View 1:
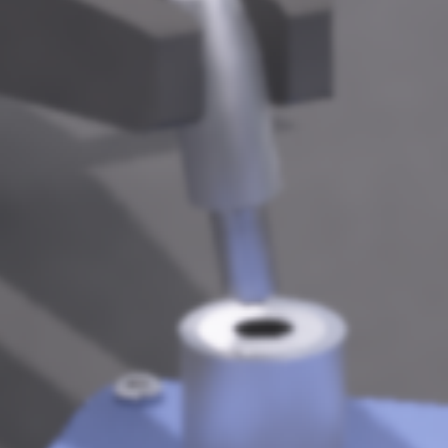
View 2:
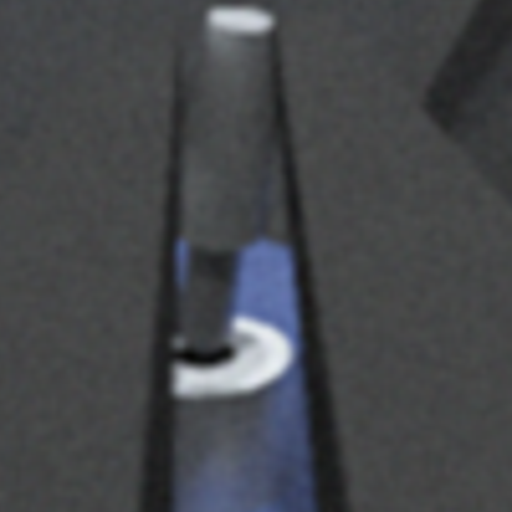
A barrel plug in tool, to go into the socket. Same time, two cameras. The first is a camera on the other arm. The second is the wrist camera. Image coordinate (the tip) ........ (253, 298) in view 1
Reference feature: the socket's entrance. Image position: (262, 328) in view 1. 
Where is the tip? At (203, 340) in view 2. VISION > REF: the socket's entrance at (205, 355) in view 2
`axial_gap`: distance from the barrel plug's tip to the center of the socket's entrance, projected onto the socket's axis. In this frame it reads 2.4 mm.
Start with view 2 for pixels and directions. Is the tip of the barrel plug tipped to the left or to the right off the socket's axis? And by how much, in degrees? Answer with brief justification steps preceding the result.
Tip at (203, 340)
30 mm back along its center line: (239, 32)
If it were straight, that would be at (191, 26)
The difference has a component of 47.2 px to the right
At about 11.0 px/mm, that's 47.2 / 11.0 = 4.3 mm
Its rear end leans asin(4.3 / 30) = 8° that way, so its tip points to the left
Final answer: 8° left

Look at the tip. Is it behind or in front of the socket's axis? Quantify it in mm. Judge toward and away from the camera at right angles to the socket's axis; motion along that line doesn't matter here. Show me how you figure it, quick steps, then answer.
View 2: tip at (203, 340), socket at (205, 355)
View 1: tip at (253, 298), socket at (262, 328)
Let g be the gap along the axis, d the offset away from view 2's camera, and s the offset to the right in view 2
s ≈ -0.2 mm
In view 2 it looks 1.3 mm out along the axis: 0.9 g + 0.43 d = 1.3
In view 1 it looks 2.8 mm out along the axis: 0.93 g - 0.32 d - 0.2 s = 2.8
Solving: g = 2.3 mm, d = -1.9 mm
Final answer: 1.9 mm in front

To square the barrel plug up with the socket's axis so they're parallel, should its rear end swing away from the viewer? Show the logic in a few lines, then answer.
If it were straight, the barrel plug would be seen about 65° from end-on
It's seen about 62° from end-on
Its rear end leans 65 - 62 = 3° toward the viewer, so its tip points away from the viewer
Final answer: yes

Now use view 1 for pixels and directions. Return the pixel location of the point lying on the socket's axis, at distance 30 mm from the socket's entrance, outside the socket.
(261, 22)

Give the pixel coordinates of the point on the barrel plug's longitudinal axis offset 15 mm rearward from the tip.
(228, 152)

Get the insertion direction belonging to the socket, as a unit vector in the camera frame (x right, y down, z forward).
[-0.01, 0.91, 0.41]

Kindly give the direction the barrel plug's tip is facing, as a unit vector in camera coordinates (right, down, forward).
[0.13, 0.89, 0.44]

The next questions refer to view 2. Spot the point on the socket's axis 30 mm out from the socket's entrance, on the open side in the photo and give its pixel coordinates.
(194, 44)

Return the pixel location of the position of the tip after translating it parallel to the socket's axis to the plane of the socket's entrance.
(204, 364)

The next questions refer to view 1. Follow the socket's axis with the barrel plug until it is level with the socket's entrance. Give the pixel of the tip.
(253, 321)
